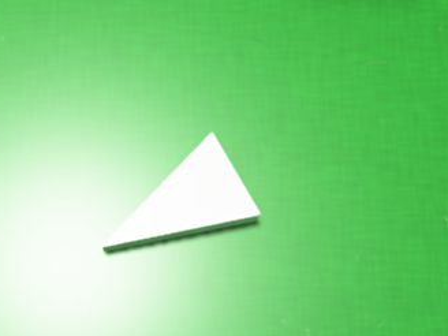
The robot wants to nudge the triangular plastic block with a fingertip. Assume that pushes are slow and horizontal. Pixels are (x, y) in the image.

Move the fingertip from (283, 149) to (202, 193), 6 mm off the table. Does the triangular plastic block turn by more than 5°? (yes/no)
no

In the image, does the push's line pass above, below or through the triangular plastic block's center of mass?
Through it

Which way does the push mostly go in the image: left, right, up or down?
left
